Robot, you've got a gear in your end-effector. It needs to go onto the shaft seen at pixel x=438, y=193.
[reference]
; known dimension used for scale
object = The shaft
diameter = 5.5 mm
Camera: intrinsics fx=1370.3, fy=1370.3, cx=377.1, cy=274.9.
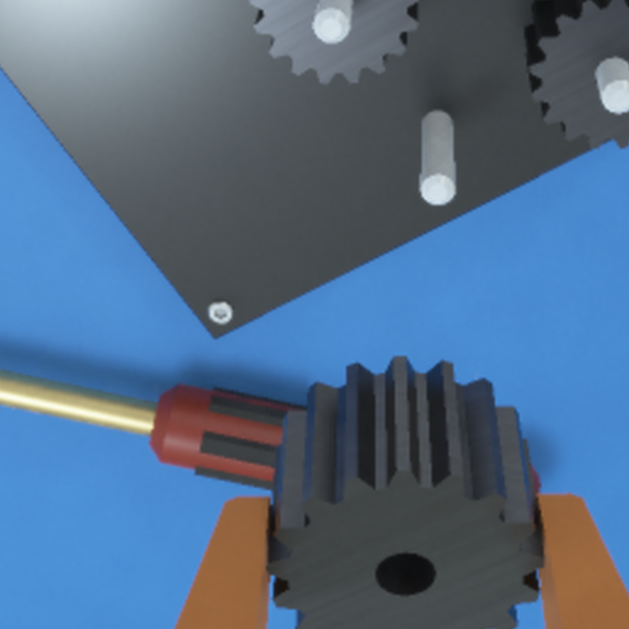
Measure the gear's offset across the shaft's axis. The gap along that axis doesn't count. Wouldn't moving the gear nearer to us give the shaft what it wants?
No
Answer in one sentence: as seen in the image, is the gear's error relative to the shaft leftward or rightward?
Its error is leftward.
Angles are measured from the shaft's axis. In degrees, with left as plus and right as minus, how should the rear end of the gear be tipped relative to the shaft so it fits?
+2°
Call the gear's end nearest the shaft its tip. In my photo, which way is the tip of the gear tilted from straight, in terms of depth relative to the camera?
Toward the camera
